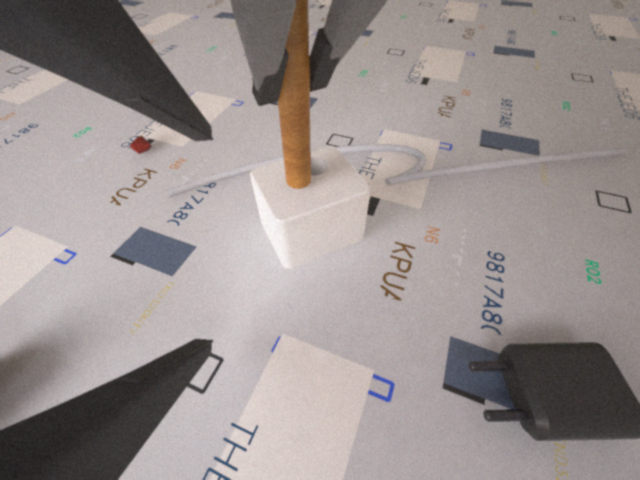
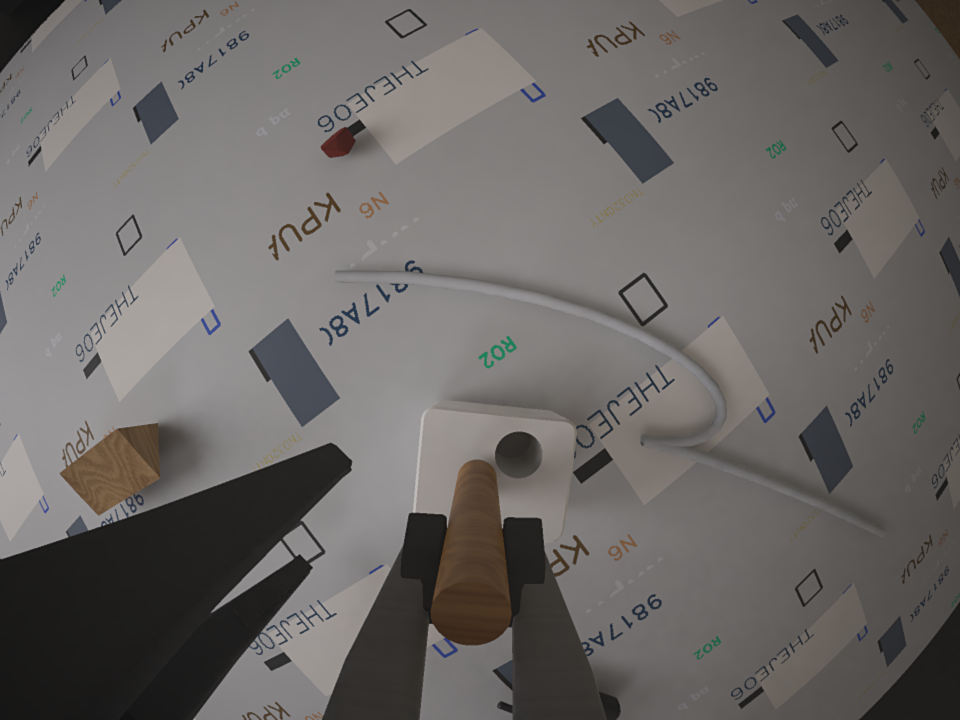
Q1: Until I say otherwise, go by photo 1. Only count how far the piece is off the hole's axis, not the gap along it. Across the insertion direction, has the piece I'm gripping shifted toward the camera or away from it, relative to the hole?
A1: It has shifted toward the camera.
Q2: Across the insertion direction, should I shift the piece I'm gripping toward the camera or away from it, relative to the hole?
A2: I should shift it away from the camera.
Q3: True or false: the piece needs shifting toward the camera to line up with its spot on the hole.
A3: False
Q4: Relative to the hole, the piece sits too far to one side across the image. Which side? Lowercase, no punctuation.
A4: left
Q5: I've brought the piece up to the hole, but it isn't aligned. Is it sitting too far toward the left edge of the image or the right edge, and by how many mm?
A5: The left edge, 9.0 mm
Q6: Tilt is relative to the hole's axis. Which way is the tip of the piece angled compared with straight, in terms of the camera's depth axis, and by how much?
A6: Away from the camera, 3°
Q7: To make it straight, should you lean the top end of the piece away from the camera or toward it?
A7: away
